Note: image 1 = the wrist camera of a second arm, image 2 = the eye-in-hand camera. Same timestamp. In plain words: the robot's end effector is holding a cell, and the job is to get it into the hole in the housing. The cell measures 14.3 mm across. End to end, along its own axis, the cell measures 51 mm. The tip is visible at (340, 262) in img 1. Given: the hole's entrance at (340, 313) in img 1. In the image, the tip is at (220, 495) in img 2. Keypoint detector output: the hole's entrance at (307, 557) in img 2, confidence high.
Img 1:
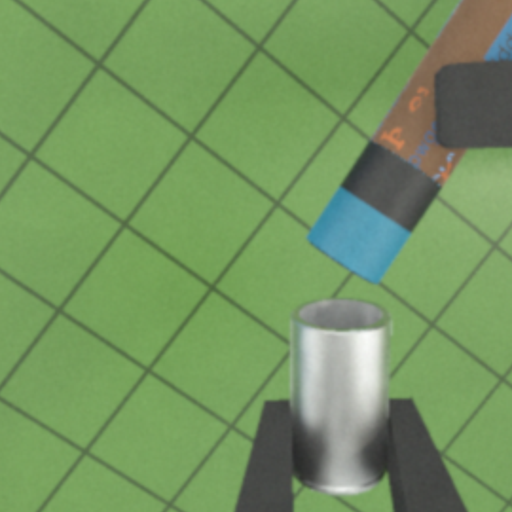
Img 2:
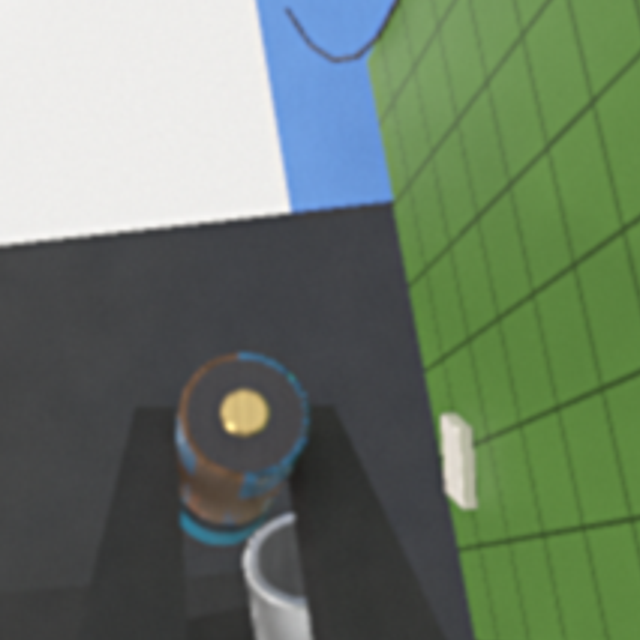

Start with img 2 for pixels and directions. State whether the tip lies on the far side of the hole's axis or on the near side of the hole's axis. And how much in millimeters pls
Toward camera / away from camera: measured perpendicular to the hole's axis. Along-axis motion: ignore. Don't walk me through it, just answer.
far side, 1.7 mm
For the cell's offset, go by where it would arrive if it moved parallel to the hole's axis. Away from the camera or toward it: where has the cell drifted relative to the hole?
Away from it
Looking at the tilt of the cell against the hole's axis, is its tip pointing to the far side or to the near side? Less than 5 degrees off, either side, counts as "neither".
far side
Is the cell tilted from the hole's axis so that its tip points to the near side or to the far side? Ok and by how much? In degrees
far side, 34 degrees
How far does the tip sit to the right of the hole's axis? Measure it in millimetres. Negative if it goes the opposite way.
-11.4
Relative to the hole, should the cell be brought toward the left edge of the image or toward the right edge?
It should be brought toward the right edge.
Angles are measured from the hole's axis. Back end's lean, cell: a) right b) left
a
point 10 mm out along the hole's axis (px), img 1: (341, 261)
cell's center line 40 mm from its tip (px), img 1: (477, 55)
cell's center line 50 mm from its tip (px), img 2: (245, 414)
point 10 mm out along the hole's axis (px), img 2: (302, 511)
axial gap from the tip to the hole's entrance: 13.5 mm
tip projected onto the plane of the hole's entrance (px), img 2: (230, 557)
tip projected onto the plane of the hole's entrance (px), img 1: (339, 337)
